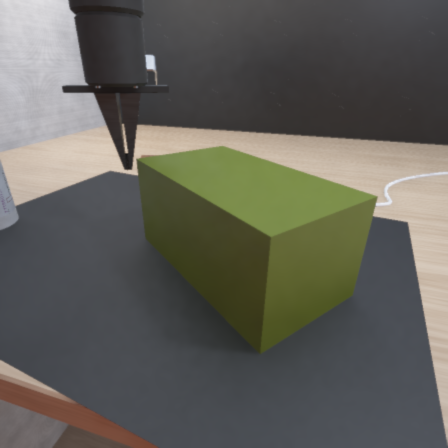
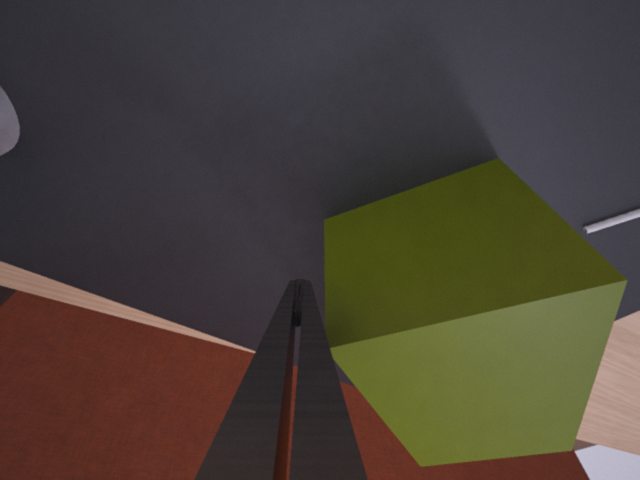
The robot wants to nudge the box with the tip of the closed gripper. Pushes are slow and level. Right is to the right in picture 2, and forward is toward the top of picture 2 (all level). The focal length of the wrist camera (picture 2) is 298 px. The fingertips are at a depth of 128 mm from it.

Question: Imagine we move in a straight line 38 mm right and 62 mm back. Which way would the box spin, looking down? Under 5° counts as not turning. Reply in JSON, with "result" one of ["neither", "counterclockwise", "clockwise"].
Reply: {"result": "counterclockwise"}

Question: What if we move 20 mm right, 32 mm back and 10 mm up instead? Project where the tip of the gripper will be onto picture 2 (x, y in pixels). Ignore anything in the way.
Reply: (344, 347)

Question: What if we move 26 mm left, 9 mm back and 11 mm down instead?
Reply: (248, 281)

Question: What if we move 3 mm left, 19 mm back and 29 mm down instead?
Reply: (298, 269)

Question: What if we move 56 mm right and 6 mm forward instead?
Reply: (435, 277)

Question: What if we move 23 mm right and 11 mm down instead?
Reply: (351, 268)

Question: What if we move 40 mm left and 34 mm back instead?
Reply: (224, 331)

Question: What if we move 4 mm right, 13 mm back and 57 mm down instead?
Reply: (313, 228)
